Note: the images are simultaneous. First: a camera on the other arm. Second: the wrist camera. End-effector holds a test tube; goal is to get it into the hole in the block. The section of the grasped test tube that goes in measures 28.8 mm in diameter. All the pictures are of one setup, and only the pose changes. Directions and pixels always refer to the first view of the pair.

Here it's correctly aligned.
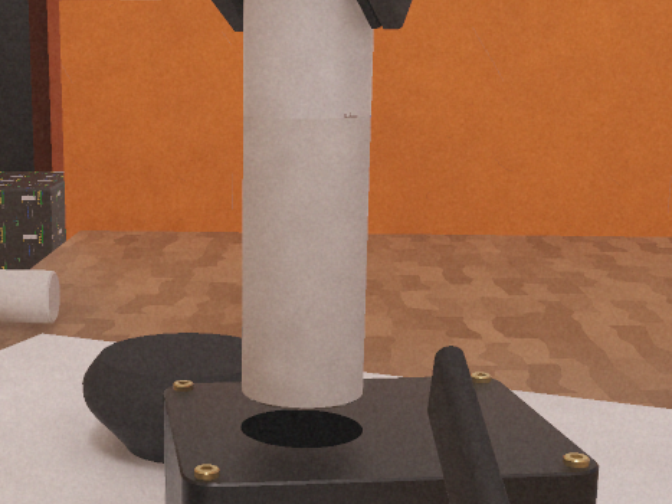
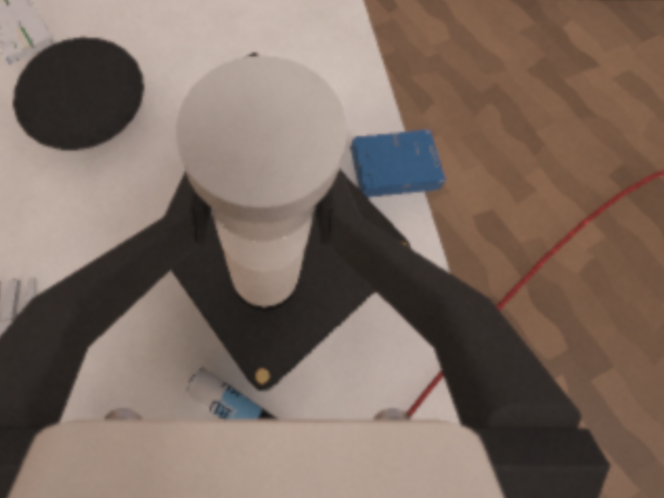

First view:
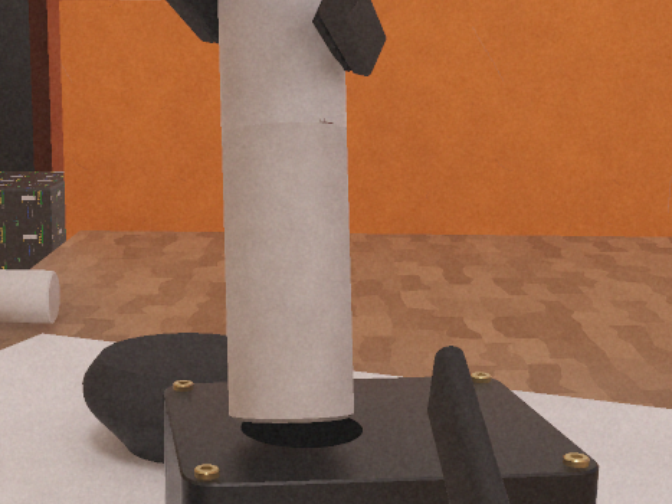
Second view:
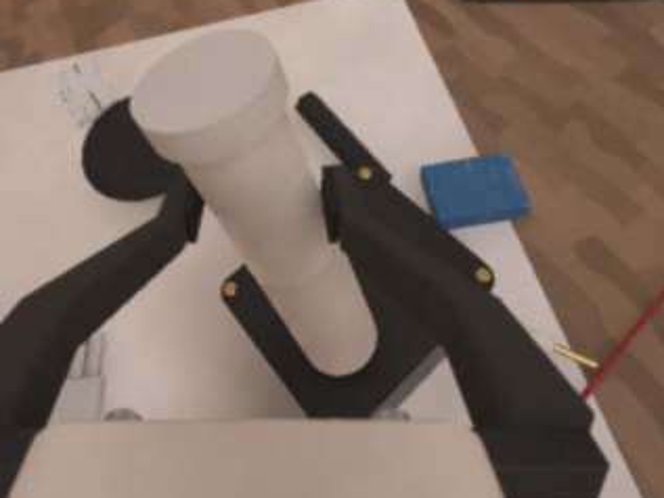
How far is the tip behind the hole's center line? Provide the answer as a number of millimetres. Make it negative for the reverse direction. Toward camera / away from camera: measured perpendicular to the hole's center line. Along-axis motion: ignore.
-10.9
